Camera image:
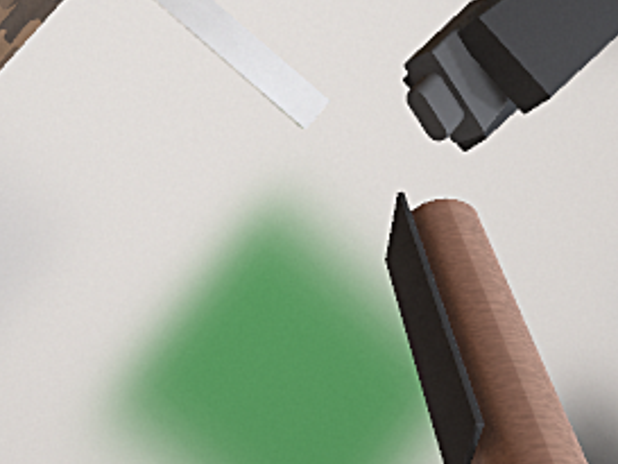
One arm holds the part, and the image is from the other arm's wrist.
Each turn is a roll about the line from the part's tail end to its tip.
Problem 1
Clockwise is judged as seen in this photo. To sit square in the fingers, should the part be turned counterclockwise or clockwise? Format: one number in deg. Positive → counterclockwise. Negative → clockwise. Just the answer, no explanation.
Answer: 13.2
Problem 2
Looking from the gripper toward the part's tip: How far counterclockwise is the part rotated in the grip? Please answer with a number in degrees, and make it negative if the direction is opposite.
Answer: 13.2
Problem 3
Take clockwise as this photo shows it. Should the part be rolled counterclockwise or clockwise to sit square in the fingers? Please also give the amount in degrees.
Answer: 13.2° counterclockwise
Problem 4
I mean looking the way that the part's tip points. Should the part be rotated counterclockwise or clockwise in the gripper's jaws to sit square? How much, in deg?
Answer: 13.2° clockwise
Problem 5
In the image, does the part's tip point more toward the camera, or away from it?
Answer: toward
